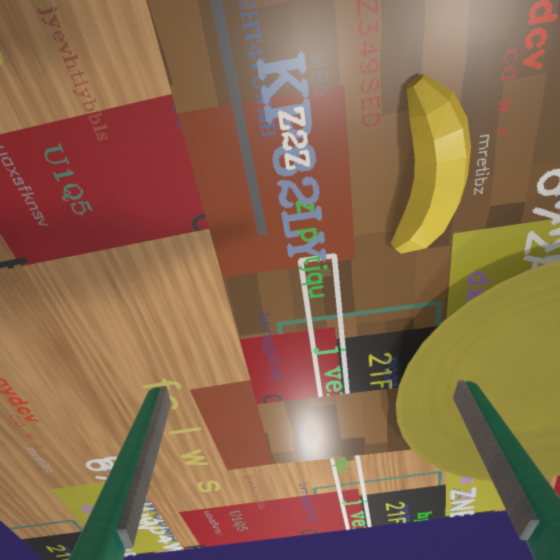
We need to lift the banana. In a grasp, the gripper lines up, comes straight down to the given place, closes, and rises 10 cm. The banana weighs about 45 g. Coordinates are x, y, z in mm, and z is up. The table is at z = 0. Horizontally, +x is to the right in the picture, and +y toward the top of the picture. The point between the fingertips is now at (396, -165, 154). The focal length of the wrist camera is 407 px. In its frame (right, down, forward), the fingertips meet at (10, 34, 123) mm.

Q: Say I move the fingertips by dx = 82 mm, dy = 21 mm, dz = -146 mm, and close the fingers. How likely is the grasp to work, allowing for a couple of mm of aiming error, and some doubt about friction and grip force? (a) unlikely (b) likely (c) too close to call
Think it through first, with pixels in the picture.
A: Open fingertips: (360, 171) and (508, 169)
Their height above the table: 8 mm
Way in: clear.
The fingers overlap it by 19 mm from their tips.
Width at the pads: 30 mm
Once gripped, the pads press on it head-on.
Weight: about 45 g
Center of mass: (433, 176), 4 mm horizontally from the middle of where it's gripped
The pads can hold that.
Answer: b
